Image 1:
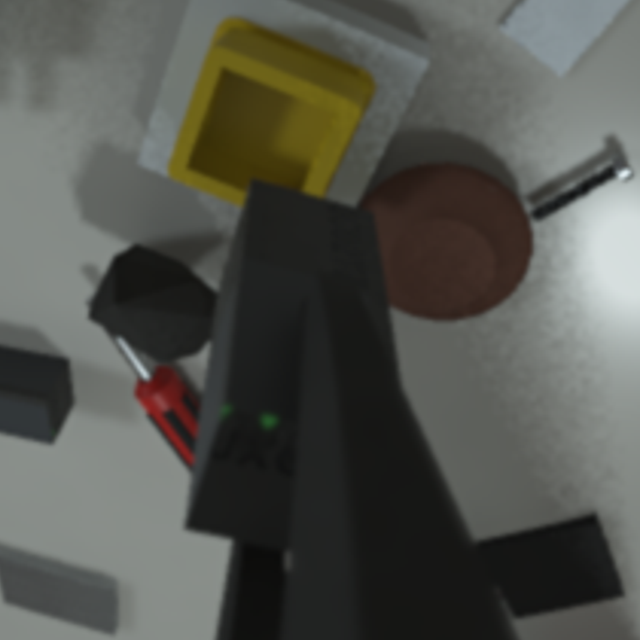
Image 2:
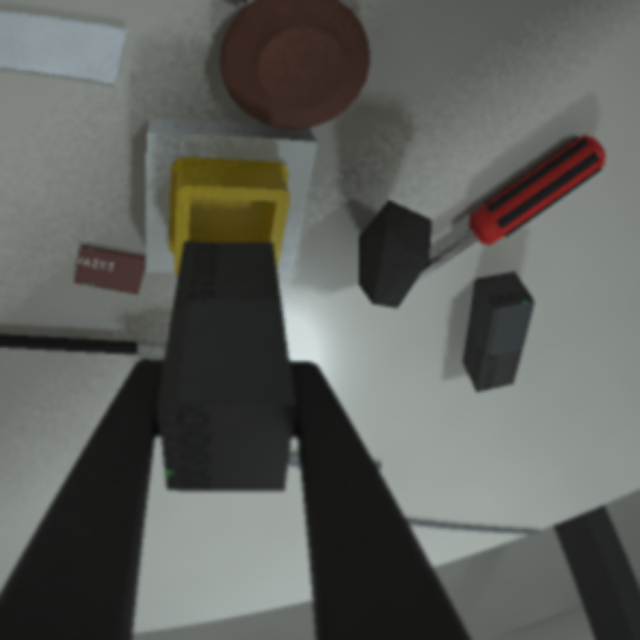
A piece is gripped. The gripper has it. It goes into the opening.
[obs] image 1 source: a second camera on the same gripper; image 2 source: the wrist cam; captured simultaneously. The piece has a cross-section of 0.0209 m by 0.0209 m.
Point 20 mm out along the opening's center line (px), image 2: [235, 273]
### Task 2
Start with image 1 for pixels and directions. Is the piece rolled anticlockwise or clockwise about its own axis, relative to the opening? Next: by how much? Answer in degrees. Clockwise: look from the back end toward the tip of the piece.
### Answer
4° anticlockwise
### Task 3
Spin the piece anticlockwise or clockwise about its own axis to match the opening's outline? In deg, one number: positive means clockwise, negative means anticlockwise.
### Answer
4
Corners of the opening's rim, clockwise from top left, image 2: [190, 197], [276, 201], [265, 269], [186, 267]
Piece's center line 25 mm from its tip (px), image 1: [293, 334]
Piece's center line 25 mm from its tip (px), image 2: [227, 341]
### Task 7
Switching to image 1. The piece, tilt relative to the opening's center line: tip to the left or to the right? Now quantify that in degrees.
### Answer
8° left
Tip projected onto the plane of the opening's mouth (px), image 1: [326, 146]
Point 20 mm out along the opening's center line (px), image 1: [238, 184]
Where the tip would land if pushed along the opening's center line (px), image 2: [217, 197]
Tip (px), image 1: [294, 247]
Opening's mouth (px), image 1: [259, 141]
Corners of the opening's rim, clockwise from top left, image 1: [222, 66], [338, 115], [293, 212], [185, 168]
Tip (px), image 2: [227, 280]
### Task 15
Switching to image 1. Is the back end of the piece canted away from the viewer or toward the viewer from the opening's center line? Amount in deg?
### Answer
5° toward
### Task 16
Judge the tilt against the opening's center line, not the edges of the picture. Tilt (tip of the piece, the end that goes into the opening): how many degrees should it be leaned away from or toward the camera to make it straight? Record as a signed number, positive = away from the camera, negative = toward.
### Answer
-5°
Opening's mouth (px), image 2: [230, 235]
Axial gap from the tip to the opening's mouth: 41.1 mm
